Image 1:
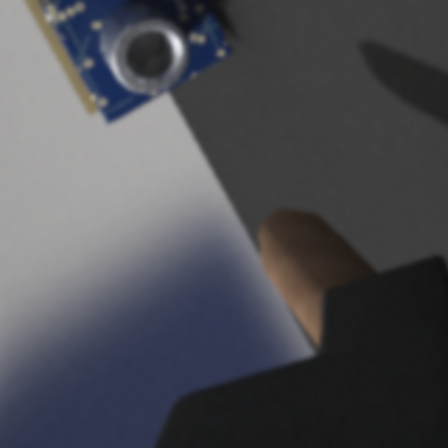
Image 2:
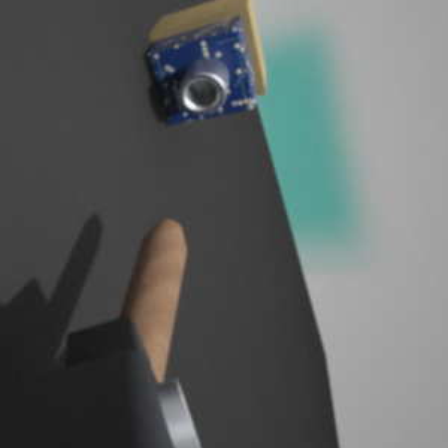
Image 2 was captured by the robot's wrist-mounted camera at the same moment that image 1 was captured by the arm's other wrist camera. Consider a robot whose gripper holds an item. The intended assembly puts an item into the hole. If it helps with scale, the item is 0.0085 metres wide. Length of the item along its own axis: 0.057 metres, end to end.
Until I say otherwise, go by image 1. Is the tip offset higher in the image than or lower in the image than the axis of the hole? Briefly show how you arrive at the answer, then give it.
Tip at (280, 230), hole at (152, 56)
Gap along the axis ≈ 70.9 mm
Pushed straight in, it lands at (146, 65)
Its miss has a component of 8.8 px toward the bottom of the picture
Scale that way ≈ 4.88 px/mm
Offset = 8.8 / 4.88 = 1.8 mm
So: lower
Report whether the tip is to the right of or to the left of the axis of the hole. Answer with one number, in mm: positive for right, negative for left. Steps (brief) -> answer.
Tip at (280, 230), hole at (152, 56)
Gap along the axis ≈ 70.9 mm
Pushed straight in, it lands at (146, 65)
Its miss has a component of 5.4 px left
Scale that way ≈ 5.05 px/mm
Offset = 5.4 / 5.05 = 1.1 mm
So: -1.1
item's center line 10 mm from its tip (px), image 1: (315, 270)
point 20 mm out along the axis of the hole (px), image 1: (177, 85)
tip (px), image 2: (168, 228)
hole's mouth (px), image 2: (201, 94)
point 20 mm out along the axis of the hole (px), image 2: (193, 121)
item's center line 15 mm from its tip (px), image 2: (153, 288)
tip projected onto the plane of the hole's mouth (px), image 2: (205, 90)
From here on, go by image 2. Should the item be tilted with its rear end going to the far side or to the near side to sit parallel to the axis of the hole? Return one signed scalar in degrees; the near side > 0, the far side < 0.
+3
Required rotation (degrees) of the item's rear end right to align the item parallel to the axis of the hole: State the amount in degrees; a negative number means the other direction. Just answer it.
-1
